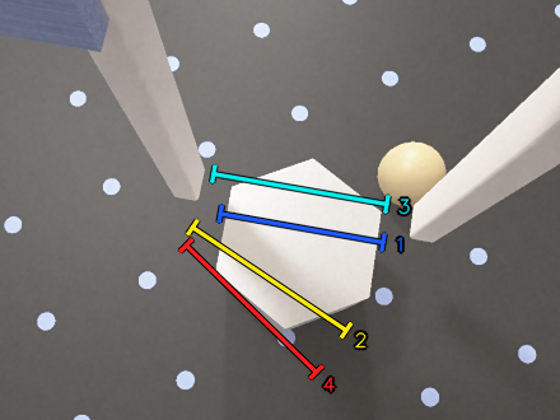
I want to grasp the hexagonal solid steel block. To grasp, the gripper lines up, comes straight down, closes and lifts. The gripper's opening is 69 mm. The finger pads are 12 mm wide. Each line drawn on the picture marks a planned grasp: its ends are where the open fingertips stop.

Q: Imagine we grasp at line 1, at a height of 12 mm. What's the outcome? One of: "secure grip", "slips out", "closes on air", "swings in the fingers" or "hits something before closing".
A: secure grip
